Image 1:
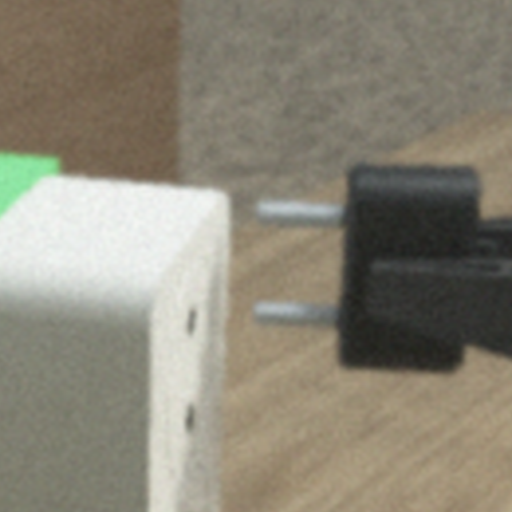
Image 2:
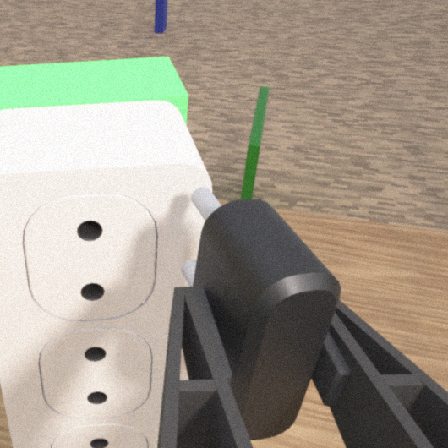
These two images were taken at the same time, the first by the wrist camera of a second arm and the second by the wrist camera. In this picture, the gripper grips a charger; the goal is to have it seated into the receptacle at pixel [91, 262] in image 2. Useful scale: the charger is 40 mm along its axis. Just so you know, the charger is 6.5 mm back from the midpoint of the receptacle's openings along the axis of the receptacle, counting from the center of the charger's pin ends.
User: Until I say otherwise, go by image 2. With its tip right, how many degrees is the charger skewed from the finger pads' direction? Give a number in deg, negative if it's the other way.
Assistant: -9
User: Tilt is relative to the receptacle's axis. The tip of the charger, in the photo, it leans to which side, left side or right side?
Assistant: left
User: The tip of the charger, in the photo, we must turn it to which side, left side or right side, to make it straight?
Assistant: right
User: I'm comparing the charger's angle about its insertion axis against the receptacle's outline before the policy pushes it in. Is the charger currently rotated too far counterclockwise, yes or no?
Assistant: No.
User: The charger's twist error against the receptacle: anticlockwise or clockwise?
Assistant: The twist error is clockwise.
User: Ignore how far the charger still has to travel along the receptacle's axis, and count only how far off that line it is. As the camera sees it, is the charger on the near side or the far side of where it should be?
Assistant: the near side
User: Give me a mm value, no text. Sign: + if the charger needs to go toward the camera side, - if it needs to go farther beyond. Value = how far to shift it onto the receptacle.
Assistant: -8.2
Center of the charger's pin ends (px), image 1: (256, 264)
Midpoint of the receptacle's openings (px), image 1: (190, 370)
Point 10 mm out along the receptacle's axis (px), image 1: (244, 376)
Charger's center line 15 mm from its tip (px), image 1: (336, 267)
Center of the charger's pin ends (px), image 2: (194, 231)
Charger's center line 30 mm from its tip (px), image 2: (256, 330)
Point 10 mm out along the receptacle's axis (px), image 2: (93, 290)
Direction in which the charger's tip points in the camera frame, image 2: [-0.19, -0.55, 0.82]
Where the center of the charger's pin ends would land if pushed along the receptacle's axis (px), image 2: (188, 214)
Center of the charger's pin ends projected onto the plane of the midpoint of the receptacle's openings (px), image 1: (221, 261)
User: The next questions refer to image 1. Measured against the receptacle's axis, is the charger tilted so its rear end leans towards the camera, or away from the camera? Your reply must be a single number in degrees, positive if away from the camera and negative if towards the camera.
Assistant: +8
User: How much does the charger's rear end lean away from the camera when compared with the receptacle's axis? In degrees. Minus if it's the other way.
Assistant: +8
